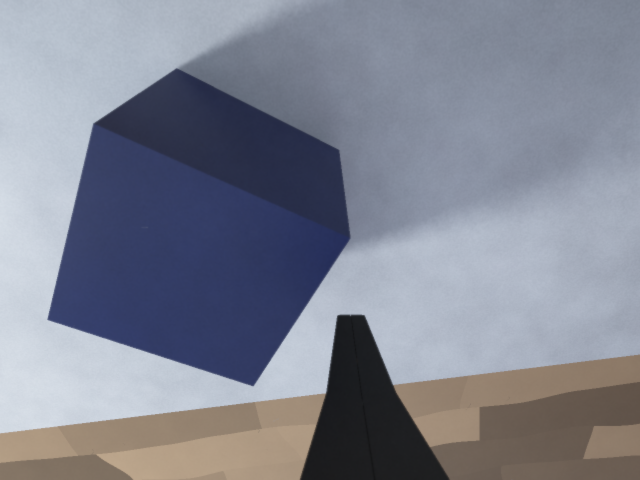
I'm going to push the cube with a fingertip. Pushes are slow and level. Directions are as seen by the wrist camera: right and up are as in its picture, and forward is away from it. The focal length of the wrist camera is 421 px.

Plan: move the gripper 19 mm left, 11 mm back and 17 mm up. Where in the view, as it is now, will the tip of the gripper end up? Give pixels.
(284, 266)

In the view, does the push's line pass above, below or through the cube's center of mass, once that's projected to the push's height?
Above it

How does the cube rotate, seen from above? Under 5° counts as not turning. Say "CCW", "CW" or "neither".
CCW

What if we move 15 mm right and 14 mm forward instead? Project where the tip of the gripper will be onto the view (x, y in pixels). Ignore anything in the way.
(391, 312)

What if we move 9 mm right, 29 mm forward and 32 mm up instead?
(368, 219)
